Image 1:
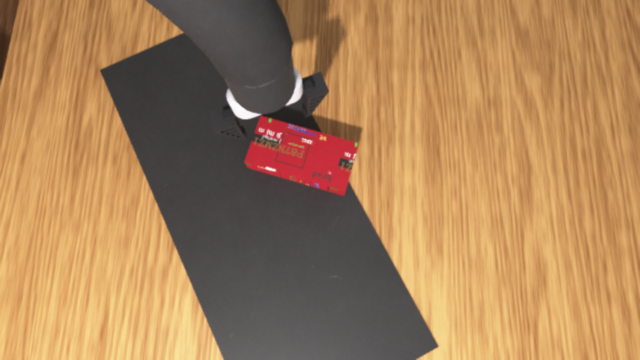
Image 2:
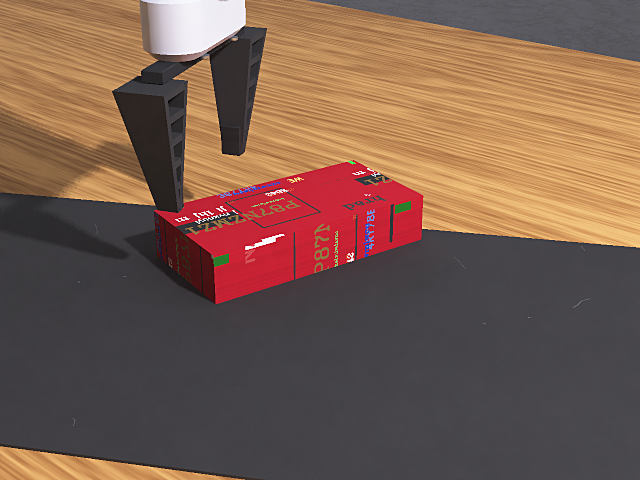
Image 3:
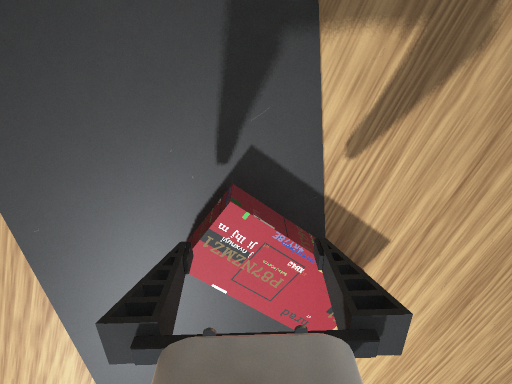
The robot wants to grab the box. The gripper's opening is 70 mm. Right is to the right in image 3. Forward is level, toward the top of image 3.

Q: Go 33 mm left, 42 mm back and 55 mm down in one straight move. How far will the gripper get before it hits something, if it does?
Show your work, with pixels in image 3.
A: Path of the gripper's tip: (253, 247) to (210, 249)
Height above the table: 40 mm to -15 mm
After 21 mm, a finger hits the box at (294, 242).
Answer: About 21 mm
